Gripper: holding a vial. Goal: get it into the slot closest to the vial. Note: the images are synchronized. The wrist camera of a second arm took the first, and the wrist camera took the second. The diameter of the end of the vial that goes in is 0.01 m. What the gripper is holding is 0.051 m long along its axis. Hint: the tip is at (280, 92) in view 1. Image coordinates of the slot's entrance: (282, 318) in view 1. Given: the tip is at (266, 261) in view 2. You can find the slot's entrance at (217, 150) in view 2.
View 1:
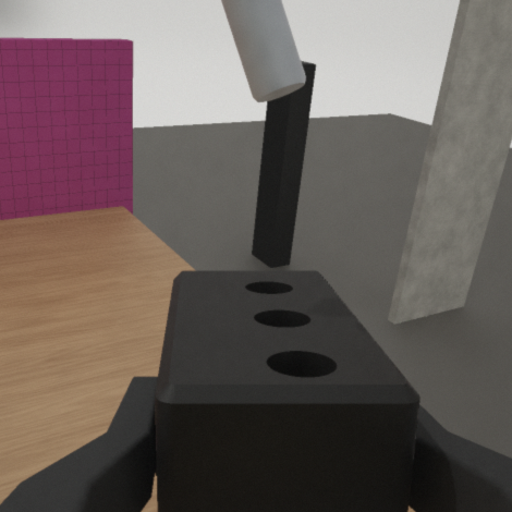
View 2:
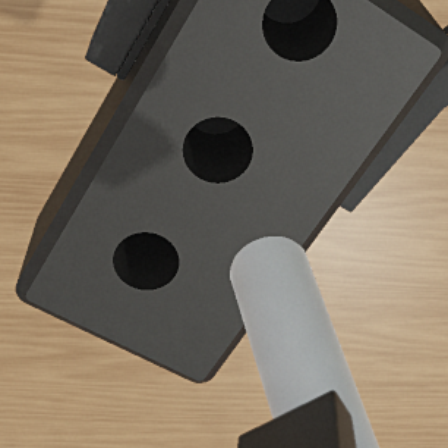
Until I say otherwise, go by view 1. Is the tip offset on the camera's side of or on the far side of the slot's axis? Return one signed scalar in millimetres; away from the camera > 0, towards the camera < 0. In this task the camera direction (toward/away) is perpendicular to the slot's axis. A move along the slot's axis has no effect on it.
-6.1
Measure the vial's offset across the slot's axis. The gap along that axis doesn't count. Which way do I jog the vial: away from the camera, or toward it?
away
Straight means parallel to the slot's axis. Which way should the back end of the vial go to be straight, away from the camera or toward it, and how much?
Toward the camera, 7 degrees.
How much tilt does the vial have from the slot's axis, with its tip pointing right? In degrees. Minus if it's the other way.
20
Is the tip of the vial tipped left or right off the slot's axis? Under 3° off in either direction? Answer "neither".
Right
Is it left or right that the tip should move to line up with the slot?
Right
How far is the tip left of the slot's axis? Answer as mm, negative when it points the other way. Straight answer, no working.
1.9
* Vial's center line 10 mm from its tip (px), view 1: (263, 38)
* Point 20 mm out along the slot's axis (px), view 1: (285, 223)
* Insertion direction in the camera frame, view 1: [0.00, 0.96, 0.27]
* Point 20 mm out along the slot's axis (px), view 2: (220, 202)
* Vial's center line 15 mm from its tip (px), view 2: (298, 354)
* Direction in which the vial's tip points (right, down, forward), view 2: [-0.24, -0.75, 0.61]
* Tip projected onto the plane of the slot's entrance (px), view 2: (249, 130)
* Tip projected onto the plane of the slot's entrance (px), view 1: (272, 327)
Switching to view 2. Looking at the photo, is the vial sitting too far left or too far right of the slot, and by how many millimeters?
Too far right, 5.6 mm
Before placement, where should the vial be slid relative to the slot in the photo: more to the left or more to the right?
It should be slid more to the left.
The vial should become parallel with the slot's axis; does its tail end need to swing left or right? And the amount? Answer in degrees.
10° left
